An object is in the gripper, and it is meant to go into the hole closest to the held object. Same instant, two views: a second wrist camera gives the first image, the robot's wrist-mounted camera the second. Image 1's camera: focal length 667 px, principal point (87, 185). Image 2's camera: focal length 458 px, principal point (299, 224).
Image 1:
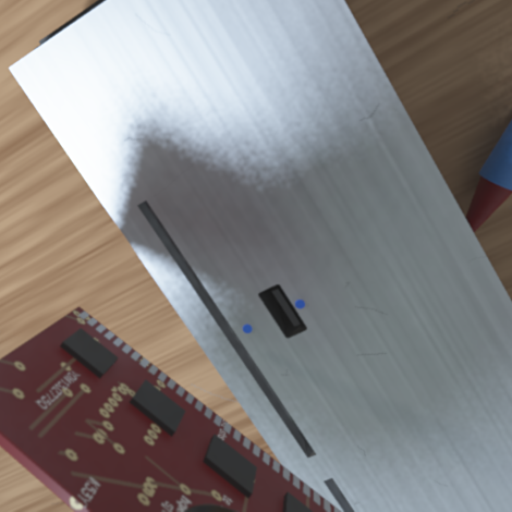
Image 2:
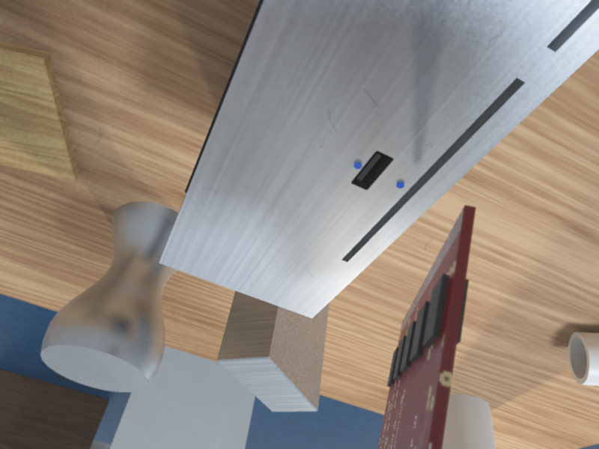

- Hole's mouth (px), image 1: (231, 335)
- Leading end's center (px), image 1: (233, 432)
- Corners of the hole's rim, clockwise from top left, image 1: (139, 208), (148, 203), (314, 451), (305, 455)
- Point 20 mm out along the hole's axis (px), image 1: (235, 393)
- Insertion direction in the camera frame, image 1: [0.16, -0.34, 0.93]
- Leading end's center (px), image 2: (427, 282)
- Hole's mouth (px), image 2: (413, 190)
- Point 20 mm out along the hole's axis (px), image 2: (415, 251)
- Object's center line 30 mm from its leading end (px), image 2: (400, 431)
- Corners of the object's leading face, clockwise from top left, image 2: (462, 208), (473, 210), (408, 321), (403, 319)
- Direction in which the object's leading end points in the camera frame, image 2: [0.27, -0.88, 0.39]
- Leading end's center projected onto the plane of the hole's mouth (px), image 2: (421, 189)
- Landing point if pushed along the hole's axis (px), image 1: (227, 343)

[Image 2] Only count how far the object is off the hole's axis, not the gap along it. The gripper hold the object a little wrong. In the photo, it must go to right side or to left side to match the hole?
Left side

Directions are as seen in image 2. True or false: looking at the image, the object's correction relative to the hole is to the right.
False

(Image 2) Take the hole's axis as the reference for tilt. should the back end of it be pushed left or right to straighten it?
right

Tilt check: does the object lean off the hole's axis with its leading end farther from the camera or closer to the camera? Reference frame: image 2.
Closer

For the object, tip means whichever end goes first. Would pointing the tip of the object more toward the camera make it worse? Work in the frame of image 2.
Yes

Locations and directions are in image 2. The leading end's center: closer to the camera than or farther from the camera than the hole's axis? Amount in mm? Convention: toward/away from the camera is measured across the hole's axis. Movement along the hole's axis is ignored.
0.0 mm

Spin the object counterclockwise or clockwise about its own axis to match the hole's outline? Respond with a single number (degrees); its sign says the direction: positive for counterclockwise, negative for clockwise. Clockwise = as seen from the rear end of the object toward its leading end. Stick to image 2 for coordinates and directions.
-26

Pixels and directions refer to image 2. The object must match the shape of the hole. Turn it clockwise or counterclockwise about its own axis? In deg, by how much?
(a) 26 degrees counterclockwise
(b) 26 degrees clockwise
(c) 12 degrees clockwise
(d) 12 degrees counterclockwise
b
